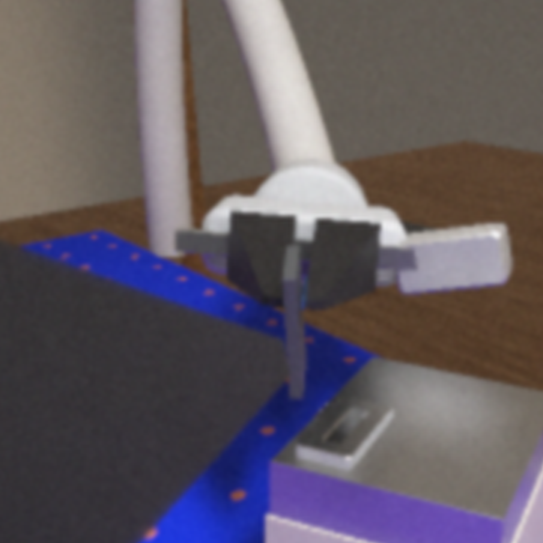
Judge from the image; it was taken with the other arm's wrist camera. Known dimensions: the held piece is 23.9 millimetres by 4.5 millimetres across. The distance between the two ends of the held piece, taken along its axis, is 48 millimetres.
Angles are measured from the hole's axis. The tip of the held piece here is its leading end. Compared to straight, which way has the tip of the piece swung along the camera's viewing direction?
Away from the camera

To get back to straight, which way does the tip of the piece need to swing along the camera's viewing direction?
Toward the camera

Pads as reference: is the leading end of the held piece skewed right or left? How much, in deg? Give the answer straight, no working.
right, 6°

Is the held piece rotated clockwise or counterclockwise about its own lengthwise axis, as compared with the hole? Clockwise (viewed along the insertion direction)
counterclockwise

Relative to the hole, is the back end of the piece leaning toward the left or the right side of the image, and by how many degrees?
Toward the left side, 3 degrees

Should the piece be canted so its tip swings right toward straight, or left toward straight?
Left

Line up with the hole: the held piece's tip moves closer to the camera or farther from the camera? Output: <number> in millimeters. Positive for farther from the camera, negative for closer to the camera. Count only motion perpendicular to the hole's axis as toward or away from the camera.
-8.0

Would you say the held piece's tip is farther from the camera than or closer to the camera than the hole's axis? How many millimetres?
farther, 8.0 mm

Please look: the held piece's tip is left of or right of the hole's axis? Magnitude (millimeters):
left, 17.7 mm

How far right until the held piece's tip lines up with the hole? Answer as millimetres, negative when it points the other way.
17.7

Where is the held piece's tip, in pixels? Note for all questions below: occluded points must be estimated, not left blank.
(298, 378)

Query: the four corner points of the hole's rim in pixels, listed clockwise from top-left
(352, 407), (367, 410), (339, 442), (323, 438)

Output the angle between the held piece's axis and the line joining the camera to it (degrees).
55°

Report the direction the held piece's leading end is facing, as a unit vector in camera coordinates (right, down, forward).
[-0.01, 0.89, 0.46]

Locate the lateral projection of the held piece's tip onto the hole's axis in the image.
(347, 389)

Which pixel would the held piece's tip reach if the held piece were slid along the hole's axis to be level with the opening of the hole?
(297, 412)

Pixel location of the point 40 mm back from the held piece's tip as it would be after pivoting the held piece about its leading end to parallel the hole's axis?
(299, 275)
